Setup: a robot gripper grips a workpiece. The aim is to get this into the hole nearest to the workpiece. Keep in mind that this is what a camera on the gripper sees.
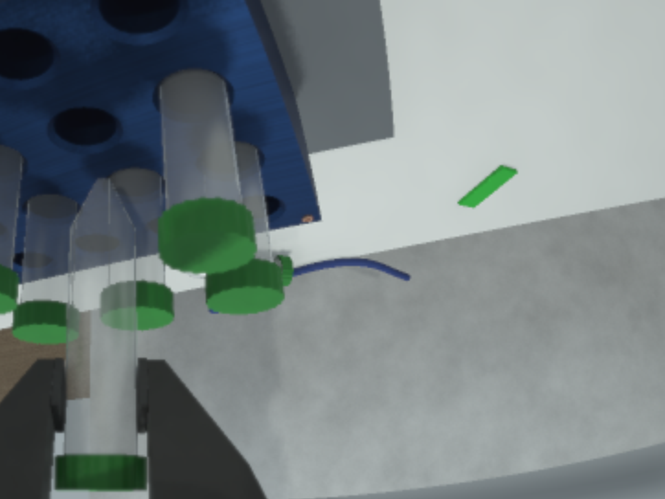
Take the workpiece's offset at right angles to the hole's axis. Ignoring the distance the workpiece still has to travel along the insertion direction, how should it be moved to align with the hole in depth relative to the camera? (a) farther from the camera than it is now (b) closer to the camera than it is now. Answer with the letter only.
b
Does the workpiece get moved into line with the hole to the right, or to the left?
left
